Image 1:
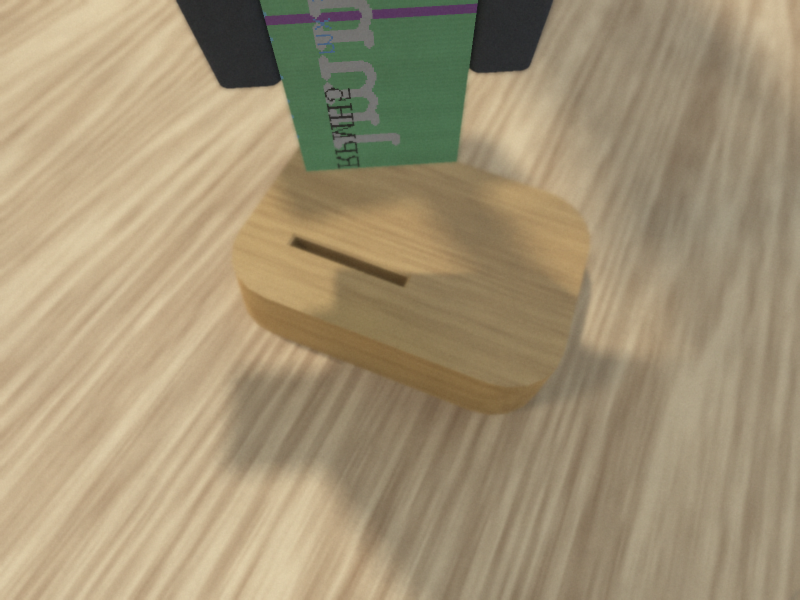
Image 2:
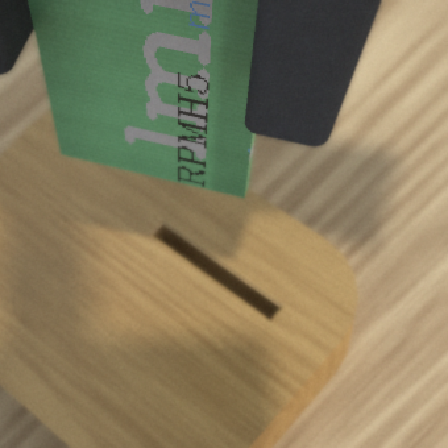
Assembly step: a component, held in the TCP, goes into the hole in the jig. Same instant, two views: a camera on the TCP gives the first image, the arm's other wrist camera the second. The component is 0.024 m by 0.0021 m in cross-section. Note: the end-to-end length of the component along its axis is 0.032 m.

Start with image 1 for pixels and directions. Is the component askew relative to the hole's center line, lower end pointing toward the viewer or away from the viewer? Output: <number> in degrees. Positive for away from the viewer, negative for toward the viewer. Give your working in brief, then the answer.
If it were straight, the component would be seen about 46° from end-on
It's seen about 38° from end-on
Its back end leans 46 - 38 = 8° toward the viewer, so its lower end points away from the viewer
Final answer: 8

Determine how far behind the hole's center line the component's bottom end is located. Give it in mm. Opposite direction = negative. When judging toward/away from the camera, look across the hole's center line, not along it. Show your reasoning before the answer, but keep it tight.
Image 1: lower end at (381, 162), hole at (348, 259)
Image 2: lower end at (153, 170), hole at (214, 268)
Let g be the gap along the axis, d the offset away from image 1's camera, and s the offset to the right in image 1
s ≈ 5.0 mm
In image 1 it looks 15.7 mm out along the axis: 0.58 g + 0.81 d - 0.03 s = 15.7
In image 2 it looks 13.4 mm out along the axis: 0.48 g - 0.76 d + 0.44 s = 13.4
Solving: g = 25.5 mm, d = 1.3 mm
Final answer: 1.3

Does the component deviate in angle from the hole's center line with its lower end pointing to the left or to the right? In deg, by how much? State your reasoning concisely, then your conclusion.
Lower end at (381, 162)
20 mm back along its center line: (374, 62)
If it were straight, that would be at (390, 48)
The difference has a component of 15.4 px to the left
At about 7.83 px/mm, that's 15.4 / 7.83 = 2.0 mm
Its back end leans asin(2.0 / 20) = 6° that way, so its lower end points to the right
Final answer: 6° right

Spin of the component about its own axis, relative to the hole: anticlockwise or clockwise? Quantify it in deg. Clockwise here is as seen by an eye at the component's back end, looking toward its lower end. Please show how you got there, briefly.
Across its lower end, its midline runs from (306, 166) to (456, 157)
Matched to the hole, that would run from (313, 141) to (452, 184)
So it's rolled about 25° anticlockwise
Final answer: 25° anticlockwise
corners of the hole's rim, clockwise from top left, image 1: (295, 234), (408, 276), (404, 285), (289, 243)
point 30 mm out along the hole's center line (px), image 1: (350, 143)
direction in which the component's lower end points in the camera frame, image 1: [0.01, 0.40, 0.91]
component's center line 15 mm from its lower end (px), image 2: (148, 73)
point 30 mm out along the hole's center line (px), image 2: (189, 147)
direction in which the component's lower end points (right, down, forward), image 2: [0.01, 0.40, 0.91]
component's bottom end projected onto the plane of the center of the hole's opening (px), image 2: (182, 268)
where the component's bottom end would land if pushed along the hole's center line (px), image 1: (374, 255)

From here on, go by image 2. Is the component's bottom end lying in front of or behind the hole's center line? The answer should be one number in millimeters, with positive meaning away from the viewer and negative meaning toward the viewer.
1.6

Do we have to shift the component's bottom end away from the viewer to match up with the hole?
no
